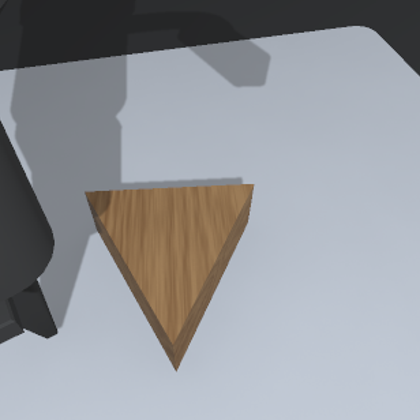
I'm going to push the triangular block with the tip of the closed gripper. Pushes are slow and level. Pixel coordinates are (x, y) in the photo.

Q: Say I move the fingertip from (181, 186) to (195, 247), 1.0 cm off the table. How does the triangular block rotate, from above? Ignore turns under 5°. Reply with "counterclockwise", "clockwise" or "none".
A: clockwise
